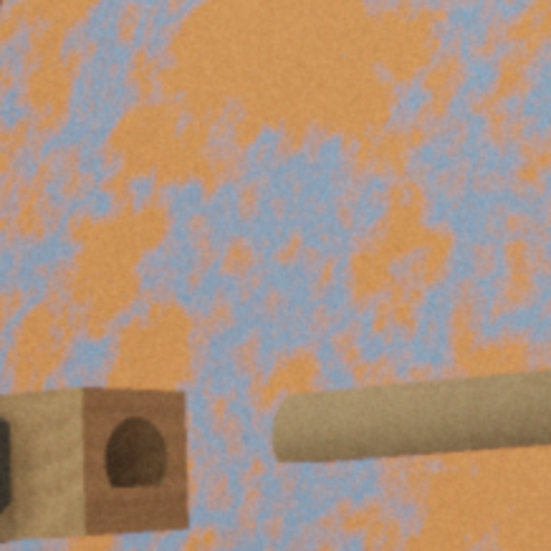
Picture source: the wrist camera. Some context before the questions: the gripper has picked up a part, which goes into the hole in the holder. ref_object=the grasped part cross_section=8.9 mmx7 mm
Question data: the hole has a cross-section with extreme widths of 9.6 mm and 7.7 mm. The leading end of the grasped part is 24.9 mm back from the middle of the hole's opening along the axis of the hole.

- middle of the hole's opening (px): (137, 460)
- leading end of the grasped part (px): (300, 437)
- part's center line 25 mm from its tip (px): (515, 419)
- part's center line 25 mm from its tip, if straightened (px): (515, 419)
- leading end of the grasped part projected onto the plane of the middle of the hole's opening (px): (109, 453)
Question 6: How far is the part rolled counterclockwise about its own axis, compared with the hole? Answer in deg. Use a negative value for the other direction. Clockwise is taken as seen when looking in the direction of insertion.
0
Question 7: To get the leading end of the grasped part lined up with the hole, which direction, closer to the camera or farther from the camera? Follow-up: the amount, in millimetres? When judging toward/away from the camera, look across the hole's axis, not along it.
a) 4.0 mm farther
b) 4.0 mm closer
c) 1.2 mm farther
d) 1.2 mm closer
a
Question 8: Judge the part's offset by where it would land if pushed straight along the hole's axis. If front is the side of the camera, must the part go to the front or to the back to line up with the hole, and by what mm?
To the back, 4.0 mm.
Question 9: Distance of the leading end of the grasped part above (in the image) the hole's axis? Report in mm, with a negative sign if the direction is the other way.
1.0
